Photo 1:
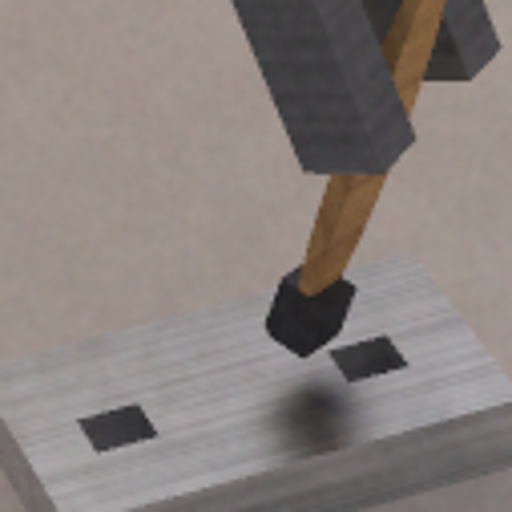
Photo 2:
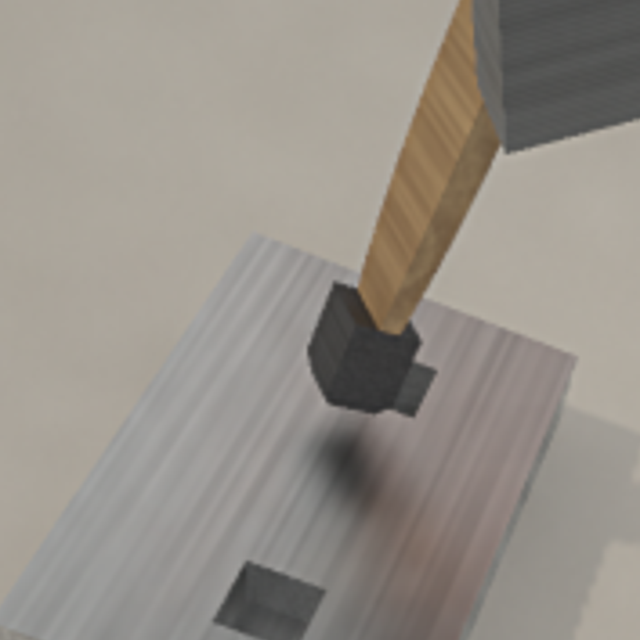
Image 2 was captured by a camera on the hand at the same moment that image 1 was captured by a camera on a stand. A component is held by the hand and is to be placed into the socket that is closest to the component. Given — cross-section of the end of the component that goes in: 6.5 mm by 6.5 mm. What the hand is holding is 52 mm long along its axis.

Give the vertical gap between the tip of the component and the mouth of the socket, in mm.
3.5
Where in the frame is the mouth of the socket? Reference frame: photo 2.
(390, 380)
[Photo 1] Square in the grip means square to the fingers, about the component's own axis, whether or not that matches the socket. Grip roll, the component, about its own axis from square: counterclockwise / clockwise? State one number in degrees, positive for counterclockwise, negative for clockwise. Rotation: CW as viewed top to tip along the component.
-4
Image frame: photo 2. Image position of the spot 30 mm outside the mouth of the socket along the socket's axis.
(430, 75)
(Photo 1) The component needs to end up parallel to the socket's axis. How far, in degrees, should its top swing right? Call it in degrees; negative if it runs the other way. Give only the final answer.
-21
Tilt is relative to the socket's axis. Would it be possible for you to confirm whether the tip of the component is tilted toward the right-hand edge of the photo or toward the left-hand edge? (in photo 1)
It is tilted toward the left-hand edge.
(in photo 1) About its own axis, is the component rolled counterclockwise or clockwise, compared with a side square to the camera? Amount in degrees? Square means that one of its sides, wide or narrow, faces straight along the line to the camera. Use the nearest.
Unclear from this view: probably between 29° clockwise and 2° counterclockwise. A closer look or another angle would help.
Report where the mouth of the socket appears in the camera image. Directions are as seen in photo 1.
(367, 358)
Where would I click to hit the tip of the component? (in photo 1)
(298, 340)
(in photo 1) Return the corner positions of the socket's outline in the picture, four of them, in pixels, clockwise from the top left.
(326, 351), (386, 334), (409, 366), (349, 383)
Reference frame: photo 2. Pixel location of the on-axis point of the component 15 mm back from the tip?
(407, 242)
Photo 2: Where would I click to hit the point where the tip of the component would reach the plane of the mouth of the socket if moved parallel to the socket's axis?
(340, 421)
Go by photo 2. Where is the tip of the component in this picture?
(343, 393)
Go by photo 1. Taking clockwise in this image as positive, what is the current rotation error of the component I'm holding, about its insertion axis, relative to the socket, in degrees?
-36°
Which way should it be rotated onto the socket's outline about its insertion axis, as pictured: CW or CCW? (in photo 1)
CW
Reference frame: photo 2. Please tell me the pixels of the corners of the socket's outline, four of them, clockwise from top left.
(367, 343), (438, 370), (413, 418), (340, 391)
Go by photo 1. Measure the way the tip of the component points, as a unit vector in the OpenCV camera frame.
[-0.32, 0.81, 0.49]
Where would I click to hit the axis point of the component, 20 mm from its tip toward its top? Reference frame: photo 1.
(348, 203)
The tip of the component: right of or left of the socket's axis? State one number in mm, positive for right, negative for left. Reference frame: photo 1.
-7.8
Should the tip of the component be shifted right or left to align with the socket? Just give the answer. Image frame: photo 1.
Right
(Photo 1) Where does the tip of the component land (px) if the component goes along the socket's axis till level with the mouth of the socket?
(300, 365)
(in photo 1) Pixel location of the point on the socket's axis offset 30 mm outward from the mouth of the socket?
(348, 133)
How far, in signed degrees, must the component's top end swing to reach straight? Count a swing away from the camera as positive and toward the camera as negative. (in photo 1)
+6°
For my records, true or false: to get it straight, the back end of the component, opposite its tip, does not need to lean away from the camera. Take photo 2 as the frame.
True
